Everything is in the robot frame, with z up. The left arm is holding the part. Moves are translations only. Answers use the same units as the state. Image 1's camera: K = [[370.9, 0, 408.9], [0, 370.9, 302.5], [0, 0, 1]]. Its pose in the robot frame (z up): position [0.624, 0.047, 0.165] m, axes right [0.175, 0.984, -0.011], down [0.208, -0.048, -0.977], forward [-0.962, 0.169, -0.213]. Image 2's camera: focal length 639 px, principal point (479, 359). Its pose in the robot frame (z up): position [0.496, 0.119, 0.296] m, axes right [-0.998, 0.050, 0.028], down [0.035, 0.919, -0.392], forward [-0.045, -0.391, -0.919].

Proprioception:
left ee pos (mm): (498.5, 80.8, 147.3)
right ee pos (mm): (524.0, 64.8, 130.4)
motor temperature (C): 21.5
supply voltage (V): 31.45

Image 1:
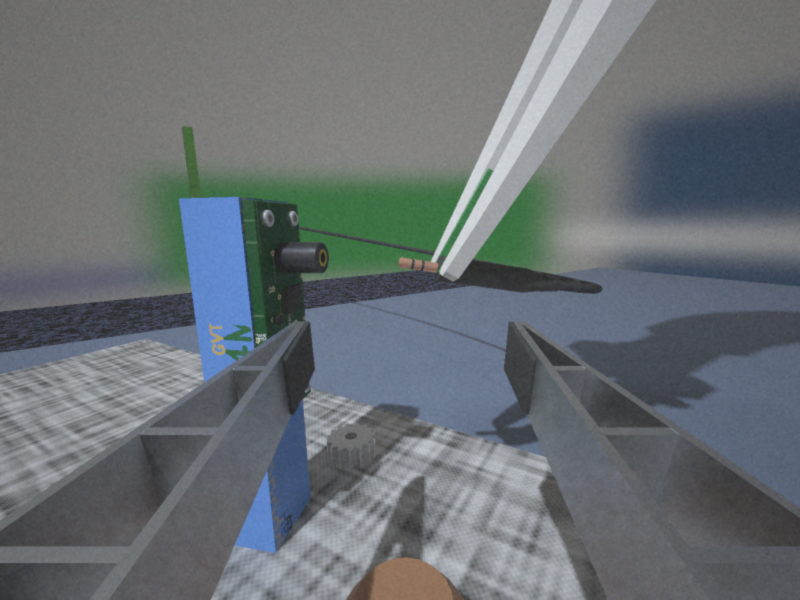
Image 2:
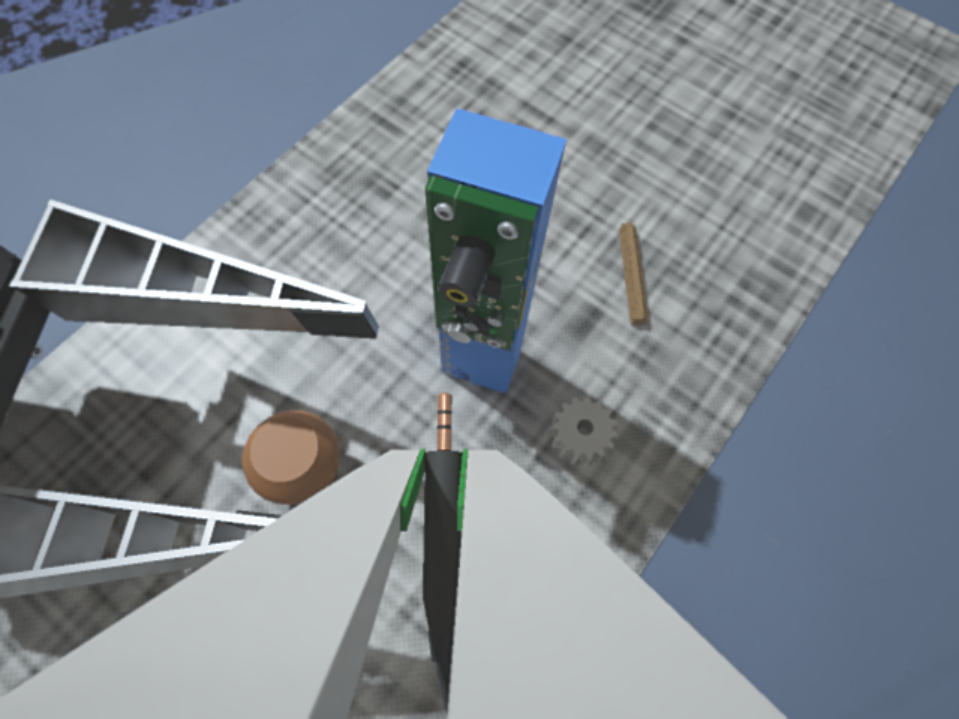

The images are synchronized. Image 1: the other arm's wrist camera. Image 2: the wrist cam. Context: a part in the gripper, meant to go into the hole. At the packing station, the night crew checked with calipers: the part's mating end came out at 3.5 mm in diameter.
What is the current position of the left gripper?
(498.5, 80.8, 147.3)

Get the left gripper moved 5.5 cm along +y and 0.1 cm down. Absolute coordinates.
(498.5, 135.8, 146.3)

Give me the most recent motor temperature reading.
21.5 C
